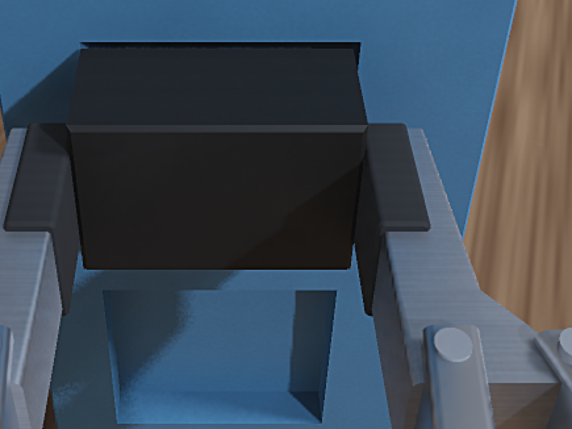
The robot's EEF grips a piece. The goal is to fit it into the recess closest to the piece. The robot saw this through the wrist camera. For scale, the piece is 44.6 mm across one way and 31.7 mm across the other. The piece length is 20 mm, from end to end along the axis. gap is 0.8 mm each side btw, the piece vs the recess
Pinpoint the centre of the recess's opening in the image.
(220, 119)

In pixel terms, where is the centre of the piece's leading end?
(216, 119)

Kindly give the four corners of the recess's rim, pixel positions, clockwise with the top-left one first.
(79, 41), (361, 41), (344, 187), (95, 187)

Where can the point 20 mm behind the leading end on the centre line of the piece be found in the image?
(216, 203)

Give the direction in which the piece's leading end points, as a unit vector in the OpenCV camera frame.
[0.00, -0.58, 0.81]

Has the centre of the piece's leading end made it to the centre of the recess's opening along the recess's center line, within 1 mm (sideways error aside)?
yes

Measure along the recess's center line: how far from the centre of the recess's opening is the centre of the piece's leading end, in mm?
0.2 mm

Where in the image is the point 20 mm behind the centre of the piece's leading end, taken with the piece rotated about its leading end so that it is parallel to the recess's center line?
(216, 203)

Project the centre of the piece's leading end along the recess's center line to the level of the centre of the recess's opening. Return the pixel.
(216, 118)

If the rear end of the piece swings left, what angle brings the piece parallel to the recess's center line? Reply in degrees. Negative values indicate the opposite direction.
0
